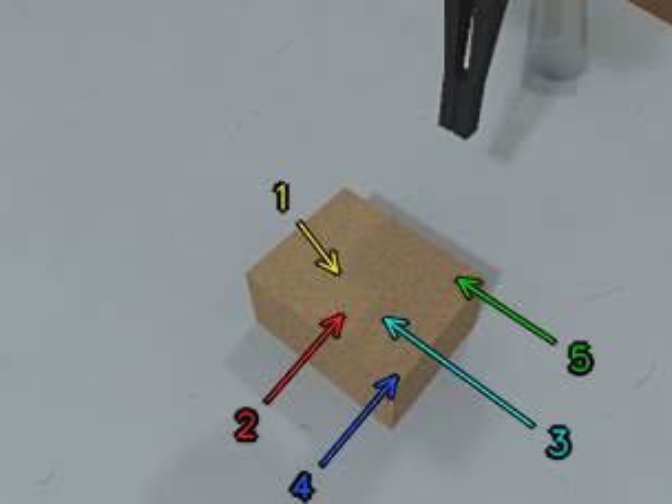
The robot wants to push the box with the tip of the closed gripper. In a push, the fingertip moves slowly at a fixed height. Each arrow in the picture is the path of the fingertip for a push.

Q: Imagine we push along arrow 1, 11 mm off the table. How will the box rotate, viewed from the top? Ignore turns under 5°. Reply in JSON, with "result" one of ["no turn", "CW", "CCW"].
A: {"result": "no turn"}
